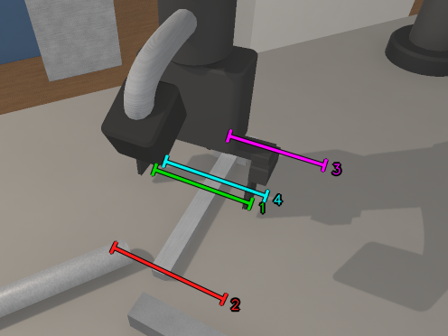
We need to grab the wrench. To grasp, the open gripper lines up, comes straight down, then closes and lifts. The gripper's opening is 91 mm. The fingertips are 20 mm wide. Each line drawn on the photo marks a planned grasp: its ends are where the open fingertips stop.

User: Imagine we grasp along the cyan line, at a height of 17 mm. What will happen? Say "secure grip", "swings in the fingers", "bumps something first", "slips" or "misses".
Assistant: misses
